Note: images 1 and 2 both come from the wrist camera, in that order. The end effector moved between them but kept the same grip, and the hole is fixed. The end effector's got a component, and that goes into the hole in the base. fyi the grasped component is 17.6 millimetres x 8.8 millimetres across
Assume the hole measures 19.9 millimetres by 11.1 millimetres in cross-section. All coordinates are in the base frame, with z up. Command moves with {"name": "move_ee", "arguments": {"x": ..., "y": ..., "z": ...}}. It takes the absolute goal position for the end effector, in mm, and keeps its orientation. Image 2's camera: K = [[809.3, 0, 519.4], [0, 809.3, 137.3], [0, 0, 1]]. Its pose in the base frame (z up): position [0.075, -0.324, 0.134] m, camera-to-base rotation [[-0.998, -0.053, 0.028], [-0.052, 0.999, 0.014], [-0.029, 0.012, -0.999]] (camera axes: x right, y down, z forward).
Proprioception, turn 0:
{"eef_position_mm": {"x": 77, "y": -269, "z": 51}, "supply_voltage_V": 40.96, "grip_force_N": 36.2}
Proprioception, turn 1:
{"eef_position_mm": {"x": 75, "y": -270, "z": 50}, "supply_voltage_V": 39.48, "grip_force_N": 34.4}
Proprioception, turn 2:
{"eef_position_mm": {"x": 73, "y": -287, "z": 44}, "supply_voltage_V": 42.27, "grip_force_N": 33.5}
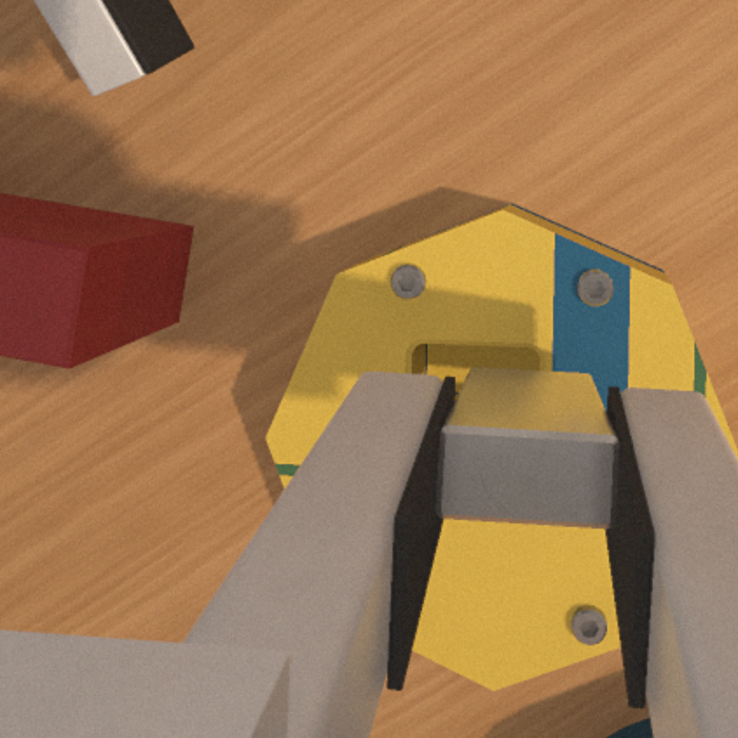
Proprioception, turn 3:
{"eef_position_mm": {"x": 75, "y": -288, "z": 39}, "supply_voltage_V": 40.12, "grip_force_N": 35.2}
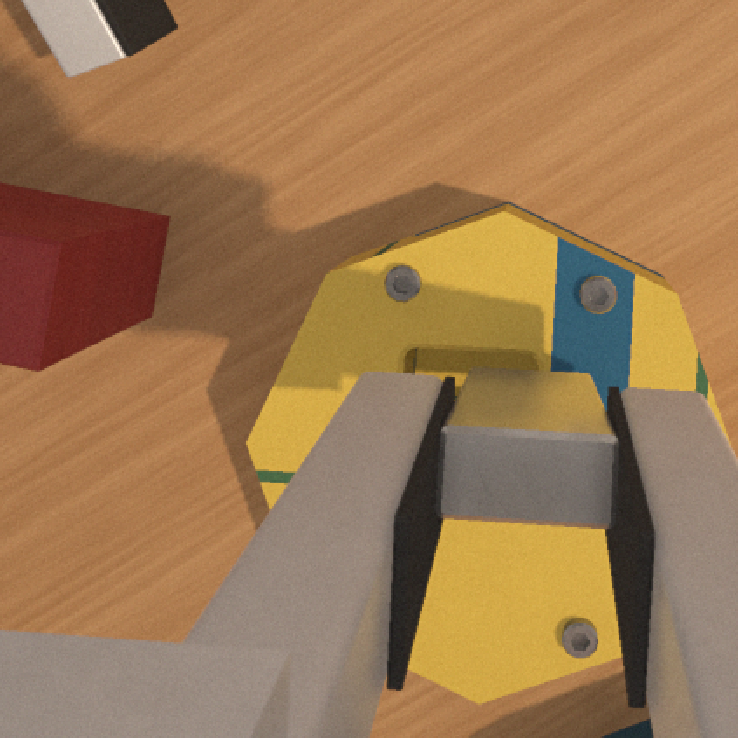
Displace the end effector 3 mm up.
{"name": "move_ee", "arguments": {"x": 75, "y": -288, "z": 42}}
